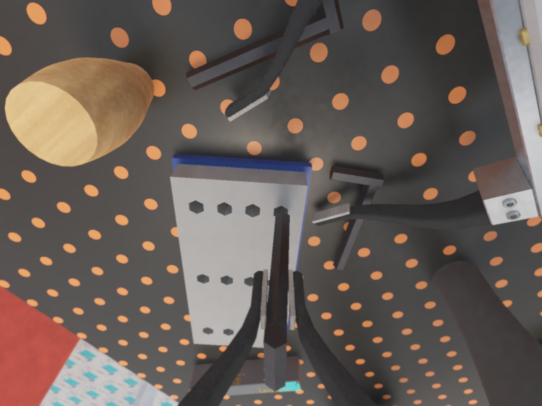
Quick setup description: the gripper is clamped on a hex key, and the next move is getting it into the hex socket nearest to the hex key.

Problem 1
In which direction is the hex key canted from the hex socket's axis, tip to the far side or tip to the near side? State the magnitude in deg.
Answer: Near side, 1.4°
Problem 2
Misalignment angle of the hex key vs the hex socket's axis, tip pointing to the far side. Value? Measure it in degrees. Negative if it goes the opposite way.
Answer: -1.4
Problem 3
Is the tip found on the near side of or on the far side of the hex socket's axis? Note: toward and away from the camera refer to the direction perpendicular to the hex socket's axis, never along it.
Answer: Near side
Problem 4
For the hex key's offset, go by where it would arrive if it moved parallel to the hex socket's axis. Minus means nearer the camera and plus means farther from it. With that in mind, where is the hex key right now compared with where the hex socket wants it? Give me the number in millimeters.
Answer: -1.2 mm
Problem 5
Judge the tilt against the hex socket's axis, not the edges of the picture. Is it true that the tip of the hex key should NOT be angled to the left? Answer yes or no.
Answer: no
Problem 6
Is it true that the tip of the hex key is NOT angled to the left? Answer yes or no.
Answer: yes
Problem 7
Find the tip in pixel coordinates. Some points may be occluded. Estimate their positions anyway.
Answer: (282, 217)
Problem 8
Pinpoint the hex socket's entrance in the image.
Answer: (280, 212)
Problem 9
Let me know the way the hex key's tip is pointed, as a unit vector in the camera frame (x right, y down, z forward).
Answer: [0.07, -0.56, 0.82]
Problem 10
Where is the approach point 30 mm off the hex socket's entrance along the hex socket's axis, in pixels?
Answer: (280, 249)
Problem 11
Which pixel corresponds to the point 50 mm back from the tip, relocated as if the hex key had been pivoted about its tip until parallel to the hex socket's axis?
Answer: (283, 294)
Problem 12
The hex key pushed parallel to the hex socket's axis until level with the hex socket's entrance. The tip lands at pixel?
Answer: (282, 210)
